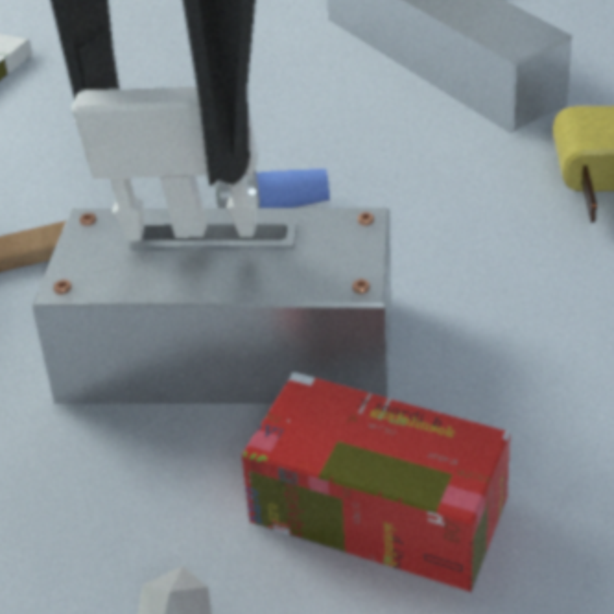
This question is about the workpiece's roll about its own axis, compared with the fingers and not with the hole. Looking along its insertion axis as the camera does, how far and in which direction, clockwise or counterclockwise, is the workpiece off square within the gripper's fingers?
It's 28° counterclockwise off square in the fingers.
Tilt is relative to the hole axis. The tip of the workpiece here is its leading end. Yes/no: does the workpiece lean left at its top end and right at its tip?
yes
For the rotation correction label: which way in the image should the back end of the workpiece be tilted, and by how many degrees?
Right, 5°
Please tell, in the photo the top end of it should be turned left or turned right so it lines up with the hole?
right
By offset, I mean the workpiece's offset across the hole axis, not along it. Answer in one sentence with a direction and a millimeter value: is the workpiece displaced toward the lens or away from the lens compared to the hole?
It is displaced 2 mm toward the lens.
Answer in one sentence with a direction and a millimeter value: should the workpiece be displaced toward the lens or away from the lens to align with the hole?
It should be displaced 2 mm away from the lens.
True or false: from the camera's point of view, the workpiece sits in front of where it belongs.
True
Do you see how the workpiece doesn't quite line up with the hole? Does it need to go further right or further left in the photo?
It needs to go further right.
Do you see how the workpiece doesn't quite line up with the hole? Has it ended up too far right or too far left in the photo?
It's ended up too far left.
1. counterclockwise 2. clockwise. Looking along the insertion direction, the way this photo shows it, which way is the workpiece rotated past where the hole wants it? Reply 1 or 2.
2
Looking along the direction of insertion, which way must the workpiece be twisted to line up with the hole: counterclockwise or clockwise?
counterclockwise
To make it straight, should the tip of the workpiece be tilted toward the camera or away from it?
The tip should be tilted 2° toward the camera.
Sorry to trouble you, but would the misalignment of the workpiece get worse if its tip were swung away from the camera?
Yes
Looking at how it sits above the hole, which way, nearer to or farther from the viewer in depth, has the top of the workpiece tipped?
Toward the viewer
